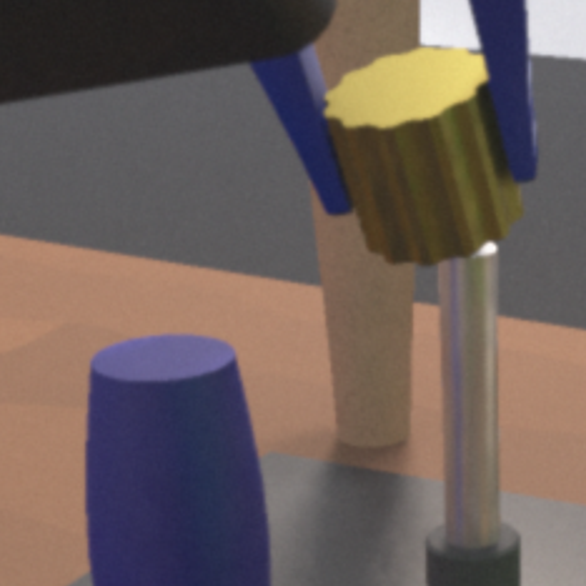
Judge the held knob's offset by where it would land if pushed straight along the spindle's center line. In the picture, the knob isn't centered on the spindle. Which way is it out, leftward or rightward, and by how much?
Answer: Leftward, 3.2 mm
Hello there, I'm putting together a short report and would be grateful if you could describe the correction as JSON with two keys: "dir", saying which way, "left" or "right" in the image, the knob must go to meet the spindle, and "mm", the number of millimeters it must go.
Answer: {"dir": "right", "mm": 3.2}
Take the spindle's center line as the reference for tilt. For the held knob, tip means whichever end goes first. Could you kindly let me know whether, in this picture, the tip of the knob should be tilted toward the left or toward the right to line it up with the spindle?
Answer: The tip should be tilted toward the left.
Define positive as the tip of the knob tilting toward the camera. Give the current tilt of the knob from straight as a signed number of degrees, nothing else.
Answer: -14.3
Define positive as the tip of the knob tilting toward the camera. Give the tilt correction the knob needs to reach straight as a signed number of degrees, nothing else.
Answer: 14.3
